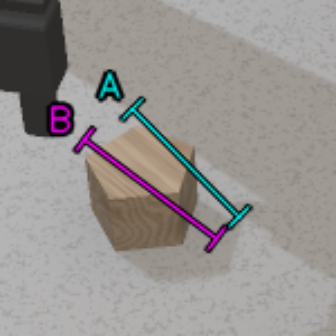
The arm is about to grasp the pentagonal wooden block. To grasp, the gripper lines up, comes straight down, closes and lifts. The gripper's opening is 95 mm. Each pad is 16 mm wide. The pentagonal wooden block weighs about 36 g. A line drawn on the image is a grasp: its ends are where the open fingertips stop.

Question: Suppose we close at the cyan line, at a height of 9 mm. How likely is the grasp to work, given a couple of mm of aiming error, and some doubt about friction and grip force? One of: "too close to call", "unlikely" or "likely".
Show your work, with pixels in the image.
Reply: Open fingertips: (132, 109) and (239, 216)
Way in: clear.
The fingers overlap it by 25 mm from their tips.
They only catch its edge, so the first finger pushes it aside.
Answer: unlikely
